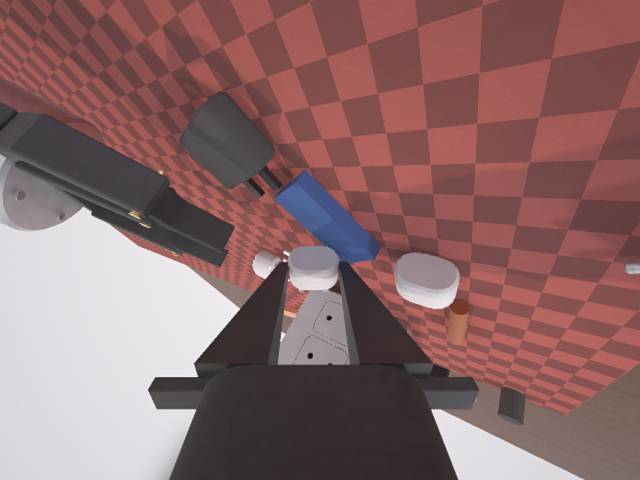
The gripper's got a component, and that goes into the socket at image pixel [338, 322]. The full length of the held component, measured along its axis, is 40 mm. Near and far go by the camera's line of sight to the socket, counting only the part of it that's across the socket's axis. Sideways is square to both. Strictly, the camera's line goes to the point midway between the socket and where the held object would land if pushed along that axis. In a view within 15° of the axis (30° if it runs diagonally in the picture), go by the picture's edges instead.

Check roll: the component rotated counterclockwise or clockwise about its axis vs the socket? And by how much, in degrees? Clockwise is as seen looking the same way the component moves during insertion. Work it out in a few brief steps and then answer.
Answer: Across its tip, its midline runs from (298, 290) to (328, 290)
Matched to the socket, that would run from (301, 284) to (326, 296)
So it's rolled about 30° counterclockwise
=> 30° counterclockwise
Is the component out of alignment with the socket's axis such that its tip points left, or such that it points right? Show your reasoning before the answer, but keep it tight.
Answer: Tip at (313, 290)
30 mm back along its center line: (313, 266)
If it were straight, that would be at (302, 270)
The difference has a component of 11.3 px right
At about 1.43 px/mm, that's 11.3 / 1.43 = 7.9 mm
Its rear end leans asin(7.9 / 30) = 15° that way, so its tip points left
=> left
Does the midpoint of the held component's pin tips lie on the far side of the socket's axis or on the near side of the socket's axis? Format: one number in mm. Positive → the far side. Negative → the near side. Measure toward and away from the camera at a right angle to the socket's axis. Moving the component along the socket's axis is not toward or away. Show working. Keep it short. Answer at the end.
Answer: Tip at (313, 290), socket at (338, 322)
Gap along the axis ≈ 44.6 mm
Pushed straight in, it lands at (325, 312)
Its miss has a component of 14.2 px to the far side
Scale that way ≈ 1.06 px/mm
Offset = 14.2 / 1.06 = 13.4 mm
=> 13.4
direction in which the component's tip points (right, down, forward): [0.00, 0.70, 0.72]
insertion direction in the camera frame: [0.25, 0.61, 0.75]
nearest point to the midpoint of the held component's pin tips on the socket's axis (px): (327, 300)
